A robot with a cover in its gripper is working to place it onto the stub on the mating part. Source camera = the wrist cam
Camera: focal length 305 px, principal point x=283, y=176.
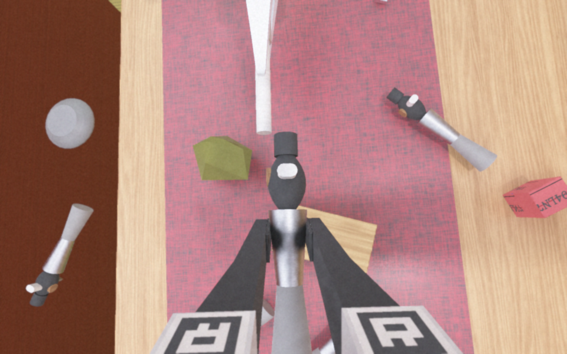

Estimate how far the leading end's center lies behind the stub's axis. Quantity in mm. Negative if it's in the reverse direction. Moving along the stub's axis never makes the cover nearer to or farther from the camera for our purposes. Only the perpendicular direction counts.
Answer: -0.5
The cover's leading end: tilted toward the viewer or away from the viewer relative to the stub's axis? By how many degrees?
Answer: 0.7 deg away
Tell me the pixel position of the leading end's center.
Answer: x=285, y=134
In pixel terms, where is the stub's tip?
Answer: x=264, y=132
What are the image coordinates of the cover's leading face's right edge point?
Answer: x=297, y=134
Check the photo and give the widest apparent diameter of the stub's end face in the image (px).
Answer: 15
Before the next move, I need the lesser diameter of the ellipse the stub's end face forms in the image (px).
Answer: 4
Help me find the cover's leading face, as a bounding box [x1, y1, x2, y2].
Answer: [273, 131, 297, 137]
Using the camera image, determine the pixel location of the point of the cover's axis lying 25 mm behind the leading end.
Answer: x=286, y=184
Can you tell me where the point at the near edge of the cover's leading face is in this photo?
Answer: x=285, y=131
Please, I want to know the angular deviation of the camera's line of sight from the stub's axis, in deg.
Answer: 74.7
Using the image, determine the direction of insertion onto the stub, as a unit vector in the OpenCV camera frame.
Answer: [-0.03, -0.99, 0.12]
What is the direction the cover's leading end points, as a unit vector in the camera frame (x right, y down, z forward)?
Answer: [-0.03, -0.99, 0.13]
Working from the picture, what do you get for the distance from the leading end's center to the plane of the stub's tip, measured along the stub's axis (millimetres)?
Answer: 1.3
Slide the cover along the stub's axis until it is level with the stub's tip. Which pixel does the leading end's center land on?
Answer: x=285, y=132
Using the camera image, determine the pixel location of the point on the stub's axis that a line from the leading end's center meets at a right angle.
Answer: x=264, y=135
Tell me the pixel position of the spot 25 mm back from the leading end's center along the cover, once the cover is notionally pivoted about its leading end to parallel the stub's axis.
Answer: x=287, y=184
